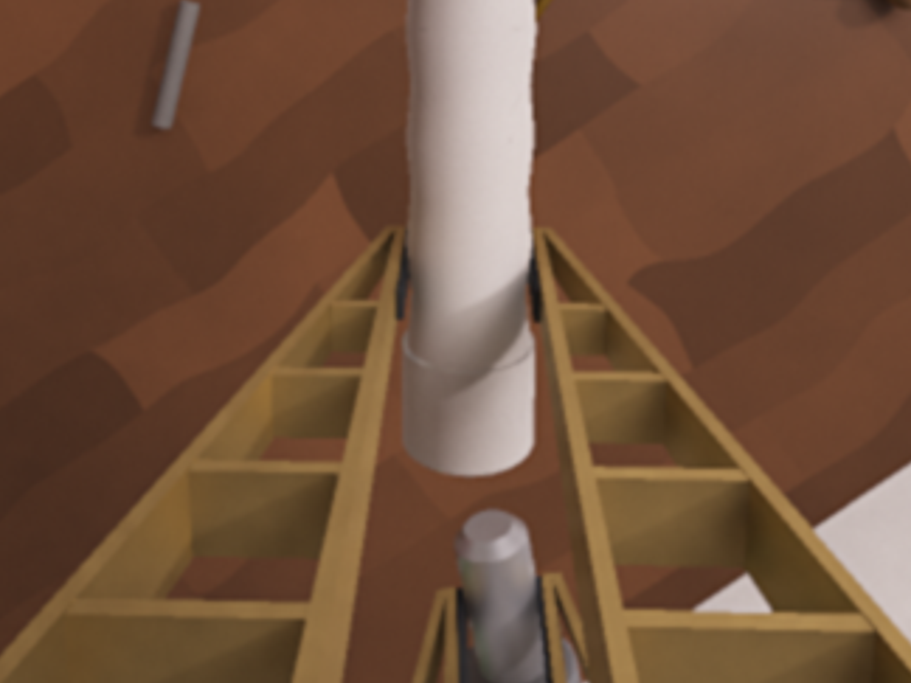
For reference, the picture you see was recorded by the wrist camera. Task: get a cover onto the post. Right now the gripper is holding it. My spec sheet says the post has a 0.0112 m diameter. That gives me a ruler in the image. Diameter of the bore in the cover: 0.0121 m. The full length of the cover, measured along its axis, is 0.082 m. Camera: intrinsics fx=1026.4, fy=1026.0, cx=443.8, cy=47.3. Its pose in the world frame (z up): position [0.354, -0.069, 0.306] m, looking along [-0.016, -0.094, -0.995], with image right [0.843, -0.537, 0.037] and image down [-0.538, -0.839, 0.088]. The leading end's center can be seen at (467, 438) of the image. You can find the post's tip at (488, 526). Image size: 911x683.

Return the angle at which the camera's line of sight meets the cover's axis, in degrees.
59°
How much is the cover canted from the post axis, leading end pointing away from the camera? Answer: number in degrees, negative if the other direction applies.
1
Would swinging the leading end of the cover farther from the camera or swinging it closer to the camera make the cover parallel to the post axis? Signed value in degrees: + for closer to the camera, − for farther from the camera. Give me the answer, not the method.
1
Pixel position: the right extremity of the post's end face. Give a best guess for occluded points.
(512, 520)
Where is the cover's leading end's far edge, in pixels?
(461, 404)
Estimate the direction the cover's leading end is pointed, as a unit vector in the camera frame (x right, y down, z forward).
[0.00, 0.98, 0.18]
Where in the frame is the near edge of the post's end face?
(491, 541)
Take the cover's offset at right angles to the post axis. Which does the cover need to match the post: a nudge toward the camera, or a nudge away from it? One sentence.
It needs a nudge away from the camera.
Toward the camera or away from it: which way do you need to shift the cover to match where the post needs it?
Away
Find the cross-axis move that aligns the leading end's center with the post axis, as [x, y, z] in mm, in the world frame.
[0.5, 0.1, -3.2]
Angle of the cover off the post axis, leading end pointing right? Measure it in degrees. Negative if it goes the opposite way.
-10
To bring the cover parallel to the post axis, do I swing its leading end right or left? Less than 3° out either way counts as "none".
right
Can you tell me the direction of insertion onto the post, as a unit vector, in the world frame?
[-0.37, -0.92, -0.08]
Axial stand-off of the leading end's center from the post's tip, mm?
17 mm
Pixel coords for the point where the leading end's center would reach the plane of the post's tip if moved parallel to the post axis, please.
(487, 540)
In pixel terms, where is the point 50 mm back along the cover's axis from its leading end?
(469, 101)
